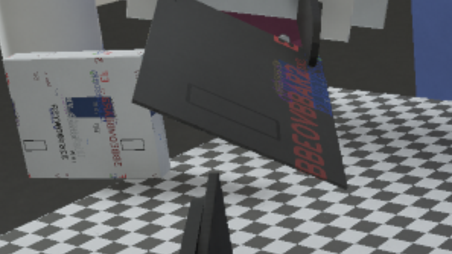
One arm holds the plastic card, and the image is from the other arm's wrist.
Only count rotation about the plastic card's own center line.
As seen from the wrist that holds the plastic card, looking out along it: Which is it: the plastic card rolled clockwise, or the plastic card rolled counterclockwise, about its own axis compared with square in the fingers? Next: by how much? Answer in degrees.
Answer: Counterclockwise, 19°

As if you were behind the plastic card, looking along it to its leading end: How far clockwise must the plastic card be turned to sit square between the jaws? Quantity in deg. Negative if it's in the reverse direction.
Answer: 19

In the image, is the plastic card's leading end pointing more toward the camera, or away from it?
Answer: Toward

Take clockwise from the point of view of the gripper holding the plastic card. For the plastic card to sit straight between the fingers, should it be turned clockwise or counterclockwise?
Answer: Clockwise

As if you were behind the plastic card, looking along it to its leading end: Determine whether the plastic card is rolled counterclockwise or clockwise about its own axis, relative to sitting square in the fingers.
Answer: Counterclockwise
